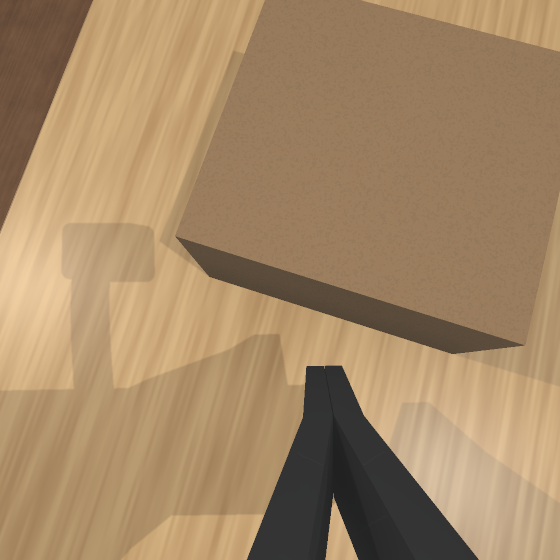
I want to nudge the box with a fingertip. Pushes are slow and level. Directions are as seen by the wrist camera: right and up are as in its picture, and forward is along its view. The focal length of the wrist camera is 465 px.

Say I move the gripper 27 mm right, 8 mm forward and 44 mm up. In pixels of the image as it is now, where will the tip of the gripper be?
(404, 257)

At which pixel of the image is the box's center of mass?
(371, 183)

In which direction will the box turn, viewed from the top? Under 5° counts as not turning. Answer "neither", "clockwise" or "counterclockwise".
counterclockwise
